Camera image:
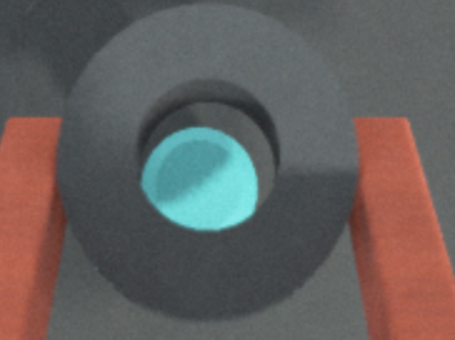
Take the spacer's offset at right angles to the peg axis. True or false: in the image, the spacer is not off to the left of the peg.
True
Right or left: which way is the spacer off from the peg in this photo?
It's off to the right.
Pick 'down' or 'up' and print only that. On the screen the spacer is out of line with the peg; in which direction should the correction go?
up
